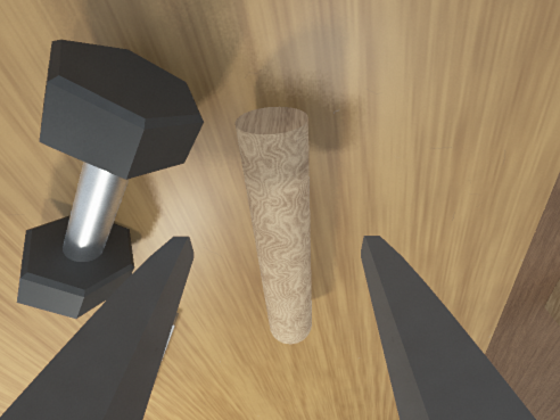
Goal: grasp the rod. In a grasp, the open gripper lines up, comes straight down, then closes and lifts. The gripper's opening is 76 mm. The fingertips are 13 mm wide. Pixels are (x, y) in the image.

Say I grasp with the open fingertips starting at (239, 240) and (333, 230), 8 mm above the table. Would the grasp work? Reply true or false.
true
